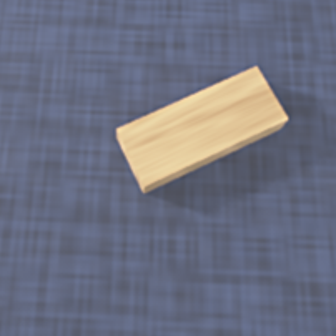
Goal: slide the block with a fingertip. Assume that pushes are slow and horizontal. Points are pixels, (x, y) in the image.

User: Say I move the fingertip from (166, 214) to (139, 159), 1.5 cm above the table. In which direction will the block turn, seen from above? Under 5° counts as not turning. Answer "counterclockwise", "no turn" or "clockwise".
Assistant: clockwise
